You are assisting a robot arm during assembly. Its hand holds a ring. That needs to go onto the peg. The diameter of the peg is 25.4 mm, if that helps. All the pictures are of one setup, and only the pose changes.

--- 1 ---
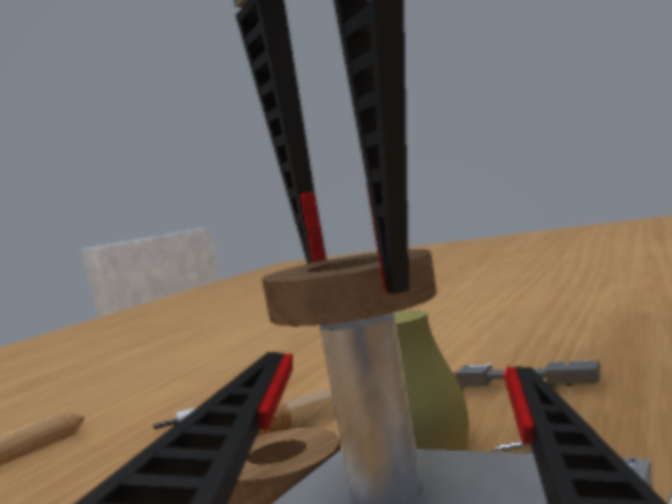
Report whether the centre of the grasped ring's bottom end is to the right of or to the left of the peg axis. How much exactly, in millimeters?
0 mm
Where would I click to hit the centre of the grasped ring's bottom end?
x=354, y=305

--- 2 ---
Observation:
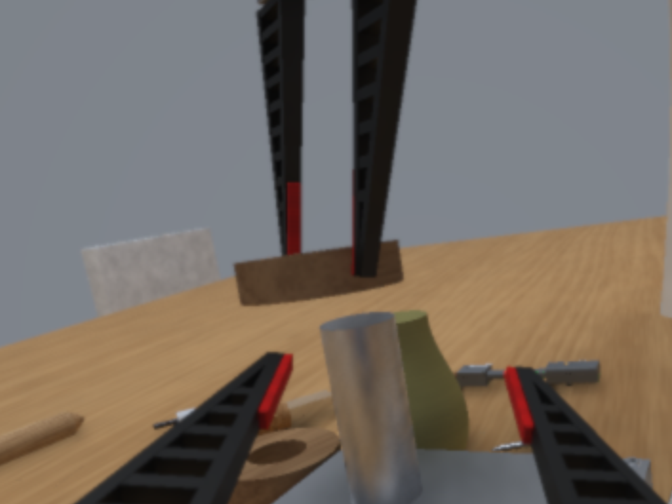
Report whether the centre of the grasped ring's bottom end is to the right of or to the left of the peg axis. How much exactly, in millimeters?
9 mm left
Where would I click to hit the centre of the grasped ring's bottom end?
x=323, y=291

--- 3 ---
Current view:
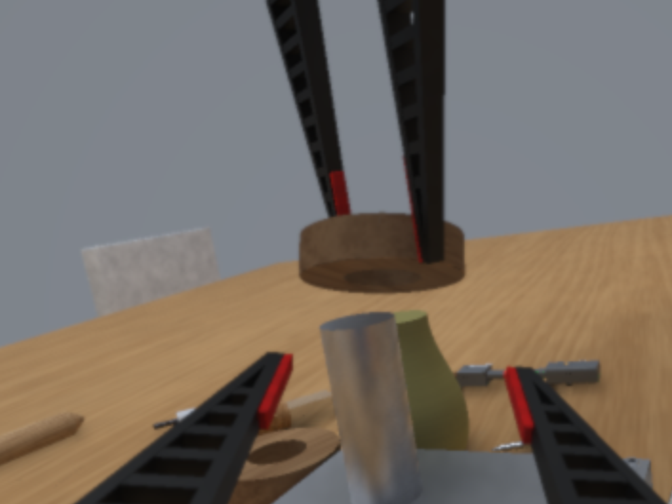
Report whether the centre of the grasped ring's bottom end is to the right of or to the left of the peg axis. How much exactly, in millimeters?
11 mm right
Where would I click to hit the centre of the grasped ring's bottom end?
x=382, y=278
